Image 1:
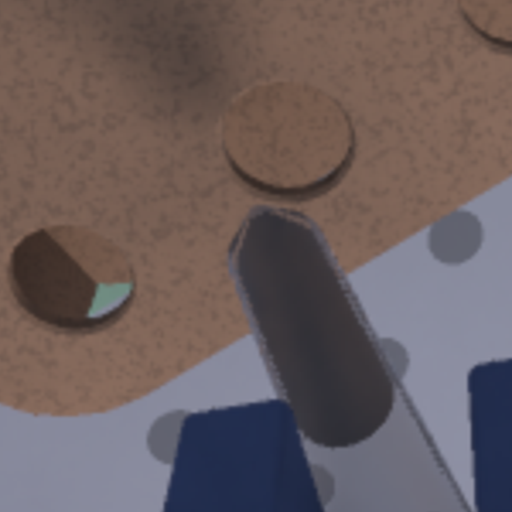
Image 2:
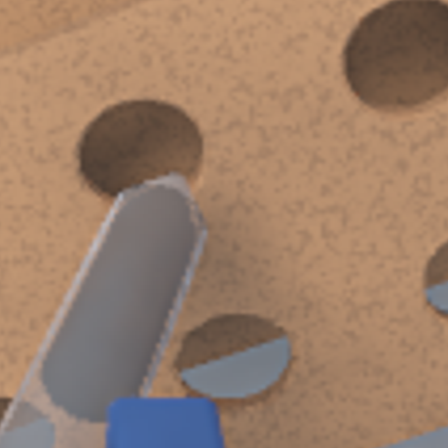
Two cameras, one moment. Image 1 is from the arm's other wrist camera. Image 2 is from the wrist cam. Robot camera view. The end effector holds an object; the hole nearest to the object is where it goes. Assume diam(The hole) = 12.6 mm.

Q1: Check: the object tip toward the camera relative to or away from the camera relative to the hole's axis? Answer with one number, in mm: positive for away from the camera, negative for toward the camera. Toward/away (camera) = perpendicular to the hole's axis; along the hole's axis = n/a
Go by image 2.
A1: -1.6

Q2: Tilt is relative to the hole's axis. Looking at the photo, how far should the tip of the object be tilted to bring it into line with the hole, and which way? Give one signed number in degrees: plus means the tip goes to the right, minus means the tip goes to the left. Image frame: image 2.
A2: -18°

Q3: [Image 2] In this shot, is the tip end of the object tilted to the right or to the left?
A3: It's tilted to the right.

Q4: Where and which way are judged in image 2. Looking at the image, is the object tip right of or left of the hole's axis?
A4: right

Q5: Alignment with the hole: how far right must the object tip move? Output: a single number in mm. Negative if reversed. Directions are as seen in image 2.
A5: -2.7
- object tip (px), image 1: (258, 214)
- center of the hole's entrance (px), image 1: (285, 142)
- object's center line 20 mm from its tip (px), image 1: (310, 327)
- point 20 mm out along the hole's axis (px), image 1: (265, 258)
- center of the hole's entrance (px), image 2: (142, 158)
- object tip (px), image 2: (175, 184)
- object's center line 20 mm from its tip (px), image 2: (123, 302)
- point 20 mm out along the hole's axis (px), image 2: (161, 268)
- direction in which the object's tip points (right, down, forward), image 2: [0.31, -0.40, 0.86]
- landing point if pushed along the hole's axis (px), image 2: (166, 139)
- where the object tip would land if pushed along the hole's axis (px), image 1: (268, 165)

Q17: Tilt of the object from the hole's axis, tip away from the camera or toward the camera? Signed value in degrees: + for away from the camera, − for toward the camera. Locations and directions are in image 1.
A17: +8

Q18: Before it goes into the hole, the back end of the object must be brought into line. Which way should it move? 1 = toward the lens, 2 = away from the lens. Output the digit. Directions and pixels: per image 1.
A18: 2
